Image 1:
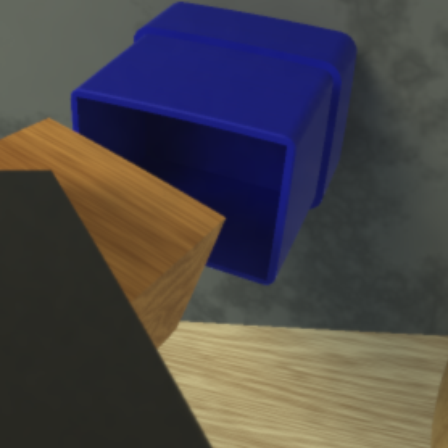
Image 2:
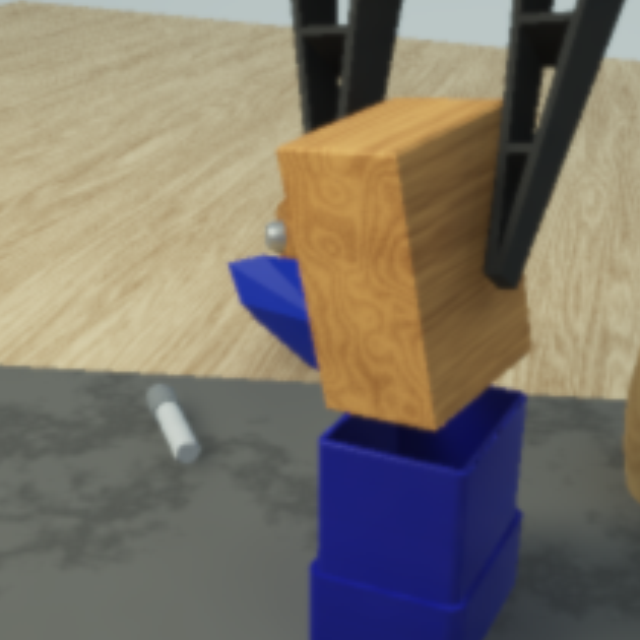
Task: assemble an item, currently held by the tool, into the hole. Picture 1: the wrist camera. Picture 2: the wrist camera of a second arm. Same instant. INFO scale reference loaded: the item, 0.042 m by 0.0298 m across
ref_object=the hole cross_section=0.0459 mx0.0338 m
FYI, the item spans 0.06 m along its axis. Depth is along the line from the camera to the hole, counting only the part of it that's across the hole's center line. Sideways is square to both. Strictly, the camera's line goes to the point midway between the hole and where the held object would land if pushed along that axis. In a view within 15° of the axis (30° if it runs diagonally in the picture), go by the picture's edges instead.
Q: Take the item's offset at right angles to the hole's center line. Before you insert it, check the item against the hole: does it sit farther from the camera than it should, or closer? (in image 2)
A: Closer
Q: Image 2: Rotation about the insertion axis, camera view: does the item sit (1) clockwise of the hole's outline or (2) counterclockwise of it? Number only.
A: 1
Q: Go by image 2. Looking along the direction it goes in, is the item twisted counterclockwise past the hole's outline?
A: No.
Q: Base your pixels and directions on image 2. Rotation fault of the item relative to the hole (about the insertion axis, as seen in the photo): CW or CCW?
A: CW
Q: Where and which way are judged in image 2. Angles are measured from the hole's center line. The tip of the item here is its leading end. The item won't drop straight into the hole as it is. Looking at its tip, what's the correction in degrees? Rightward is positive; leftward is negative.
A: -10°
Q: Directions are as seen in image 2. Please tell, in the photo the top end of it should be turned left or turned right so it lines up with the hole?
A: right
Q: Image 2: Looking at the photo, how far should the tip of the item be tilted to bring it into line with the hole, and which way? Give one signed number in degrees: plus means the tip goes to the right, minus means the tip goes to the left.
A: -10°
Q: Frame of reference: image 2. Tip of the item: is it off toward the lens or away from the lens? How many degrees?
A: Away from the lens, 2°
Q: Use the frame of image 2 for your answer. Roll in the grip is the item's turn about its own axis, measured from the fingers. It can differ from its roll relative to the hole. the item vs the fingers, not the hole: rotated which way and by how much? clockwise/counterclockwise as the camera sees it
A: clockwise, 13°
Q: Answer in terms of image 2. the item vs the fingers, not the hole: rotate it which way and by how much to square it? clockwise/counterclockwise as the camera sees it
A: counterclockwise, 13°
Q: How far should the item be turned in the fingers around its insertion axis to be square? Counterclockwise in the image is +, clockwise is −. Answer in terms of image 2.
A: 13°
